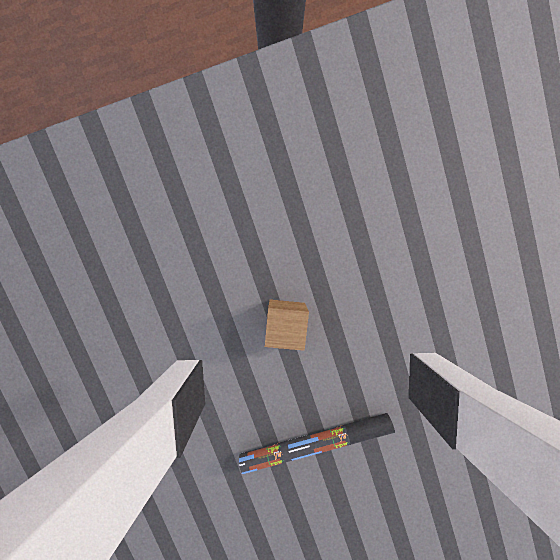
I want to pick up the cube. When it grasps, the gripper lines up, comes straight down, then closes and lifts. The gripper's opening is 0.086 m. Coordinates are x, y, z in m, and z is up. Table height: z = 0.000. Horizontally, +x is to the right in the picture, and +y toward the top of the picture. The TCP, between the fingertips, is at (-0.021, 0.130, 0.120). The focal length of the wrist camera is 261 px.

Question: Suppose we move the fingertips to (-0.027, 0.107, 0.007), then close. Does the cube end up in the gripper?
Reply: Yes.

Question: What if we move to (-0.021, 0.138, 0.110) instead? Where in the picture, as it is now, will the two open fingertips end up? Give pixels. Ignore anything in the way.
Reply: (209, 354) and (398, 348)

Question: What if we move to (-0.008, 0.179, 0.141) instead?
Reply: (220, 271) and (494, 263)

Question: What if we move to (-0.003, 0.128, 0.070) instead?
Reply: (258, 342) and (398, 338)

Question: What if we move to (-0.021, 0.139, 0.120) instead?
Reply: (203, 361) and (410, 355)

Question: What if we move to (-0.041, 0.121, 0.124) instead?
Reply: (153, 407) and (363, 401)

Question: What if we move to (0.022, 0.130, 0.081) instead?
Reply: (299, 346) and (450, 341)

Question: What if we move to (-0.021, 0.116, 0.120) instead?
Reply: (205, 413) and (406, 407)
